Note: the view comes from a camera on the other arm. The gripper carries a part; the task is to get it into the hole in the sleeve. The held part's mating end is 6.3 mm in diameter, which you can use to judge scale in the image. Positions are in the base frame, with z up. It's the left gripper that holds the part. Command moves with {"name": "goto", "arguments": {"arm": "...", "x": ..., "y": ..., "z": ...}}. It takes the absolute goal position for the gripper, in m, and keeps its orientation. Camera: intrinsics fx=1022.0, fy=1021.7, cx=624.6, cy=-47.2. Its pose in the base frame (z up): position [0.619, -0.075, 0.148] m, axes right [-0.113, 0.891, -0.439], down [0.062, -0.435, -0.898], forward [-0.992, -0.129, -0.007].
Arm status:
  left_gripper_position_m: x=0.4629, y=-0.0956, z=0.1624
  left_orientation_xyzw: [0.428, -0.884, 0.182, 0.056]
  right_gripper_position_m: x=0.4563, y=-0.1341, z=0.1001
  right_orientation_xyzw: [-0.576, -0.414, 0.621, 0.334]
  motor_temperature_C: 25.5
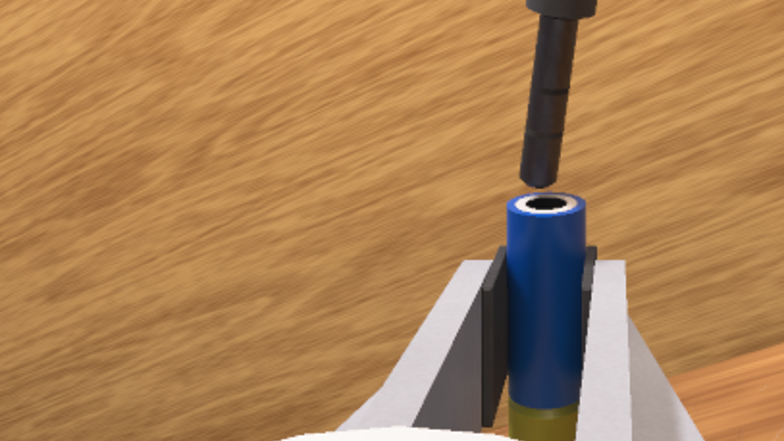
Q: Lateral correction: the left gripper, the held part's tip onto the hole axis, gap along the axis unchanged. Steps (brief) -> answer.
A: Now at x=0.4629, y=-0.0956, z=0.1624
Move by x=0.0037, y=0.0020, z=-0.0010
x: 0.4629 + 0.0037 = 0.4666
y: -0.0956 + 0.0020 = -0.0936
z: 0.1624 - 0.0010 = 0.1614
=> {"name": "goto", "arguments": {"arm": "left", "x": 0.4666, "y": -0.0936, "z": 0.1614}}
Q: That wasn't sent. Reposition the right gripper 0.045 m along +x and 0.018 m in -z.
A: {"name": "goto", "arguments": {"arm": "right", "x": 0.5013, "y": -0.1341, "z": 0.0821}}
